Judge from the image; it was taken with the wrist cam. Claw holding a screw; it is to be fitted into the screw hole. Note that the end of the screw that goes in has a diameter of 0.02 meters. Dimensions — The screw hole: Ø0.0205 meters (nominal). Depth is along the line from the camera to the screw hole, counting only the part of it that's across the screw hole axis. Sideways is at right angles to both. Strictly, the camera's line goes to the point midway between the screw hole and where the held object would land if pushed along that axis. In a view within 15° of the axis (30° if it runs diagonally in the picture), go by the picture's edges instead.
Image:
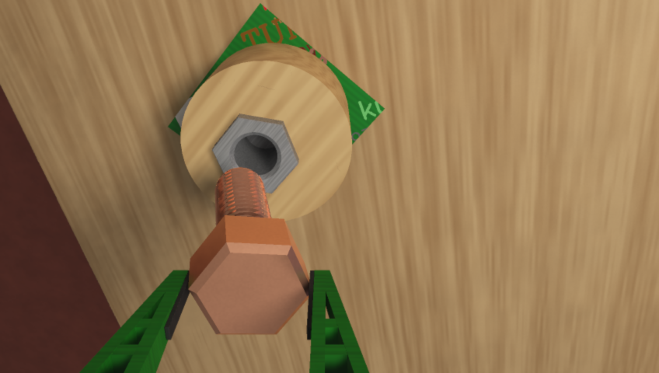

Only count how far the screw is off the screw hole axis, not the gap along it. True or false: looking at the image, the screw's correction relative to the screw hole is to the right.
True

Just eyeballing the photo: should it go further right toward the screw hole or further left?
It should go further right.

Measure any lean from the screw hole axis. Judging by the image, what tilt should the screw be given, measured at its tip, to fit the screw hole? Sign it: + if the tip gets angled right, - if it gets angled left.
10.9°
